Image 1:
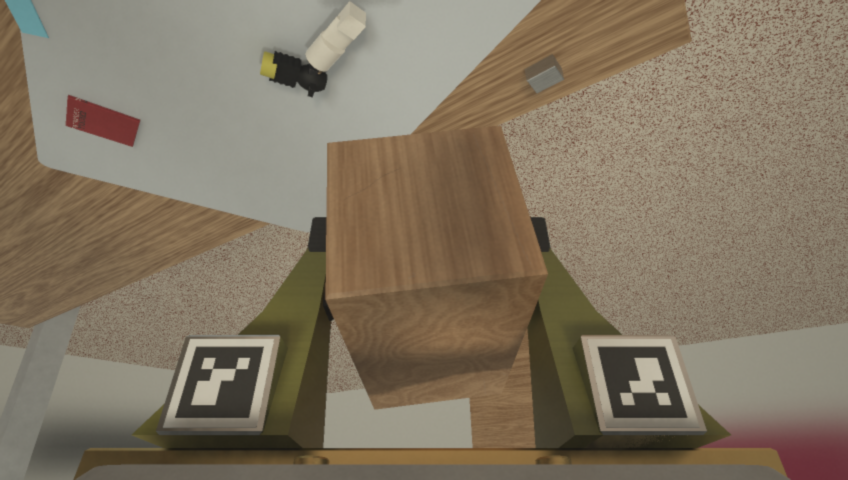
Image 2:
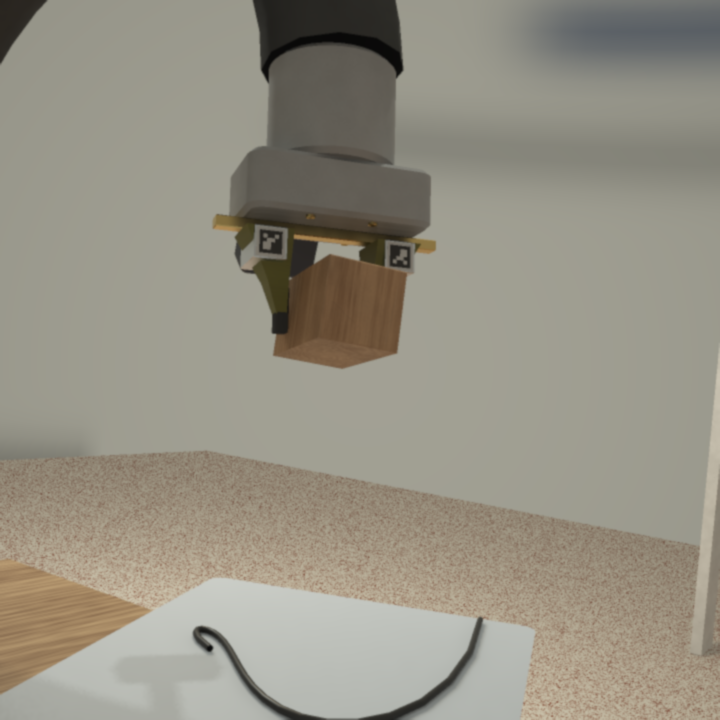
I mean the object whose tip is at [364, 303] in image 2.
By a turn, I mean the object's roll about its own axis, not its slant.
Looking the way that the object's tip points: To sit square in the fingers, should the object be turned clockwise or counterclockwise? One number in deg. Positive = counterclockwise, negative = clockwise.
-7
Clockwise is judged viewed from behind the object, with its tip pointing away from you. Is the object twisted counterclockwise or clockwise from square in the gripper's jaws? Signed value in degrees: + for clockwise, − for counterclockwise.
-7
